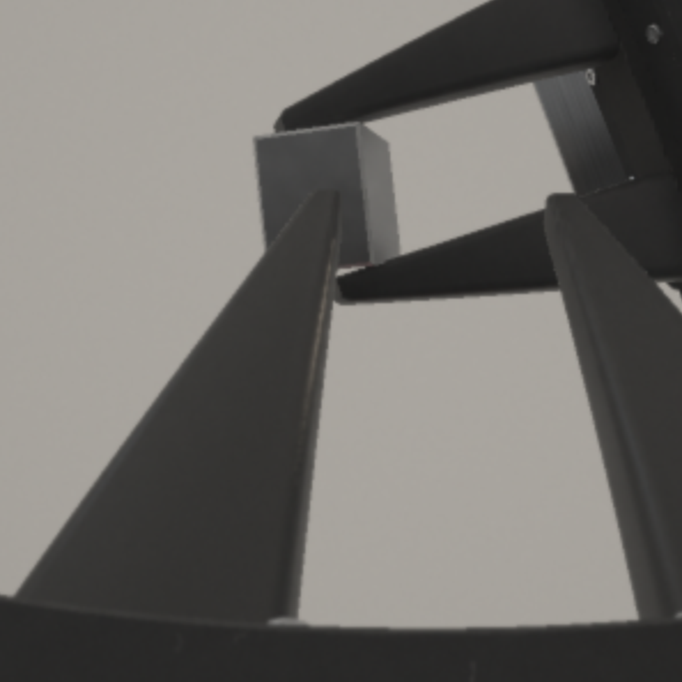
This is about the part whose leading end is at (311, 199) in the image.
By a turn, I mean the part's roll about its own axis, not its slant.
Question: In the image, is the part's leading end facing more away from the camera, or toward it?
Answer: toward
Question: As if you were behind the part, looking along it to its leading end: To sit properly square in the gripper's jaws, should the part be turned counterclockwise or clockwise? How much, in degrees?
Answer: 13.7° clockwise
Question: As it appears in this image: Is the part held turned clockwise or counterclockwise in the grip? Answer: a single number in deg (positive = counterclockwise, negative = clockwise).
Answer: -13.7
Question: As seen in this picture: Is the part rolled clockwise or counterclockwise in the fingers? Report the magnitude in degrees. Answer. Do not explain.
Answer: 13.7° clockwise
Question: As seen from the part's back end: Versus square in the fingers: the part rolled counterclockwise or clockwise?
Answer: counterclockwise
